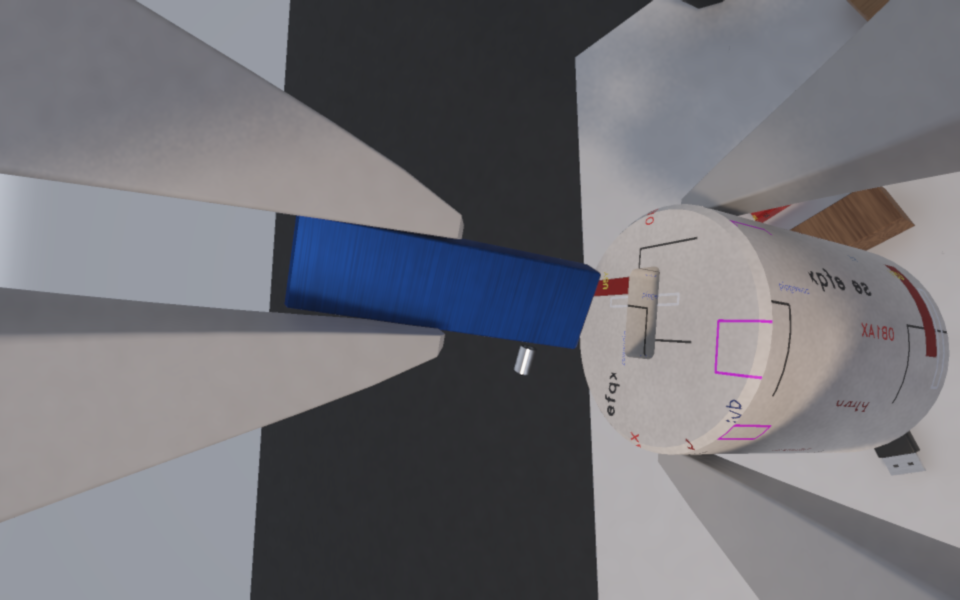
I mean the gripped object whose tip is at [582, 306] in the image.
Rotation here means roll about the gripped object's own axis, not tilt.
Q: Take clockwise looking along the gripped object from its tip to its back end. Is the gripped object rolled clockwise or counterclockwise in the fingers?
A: Counterclockwise
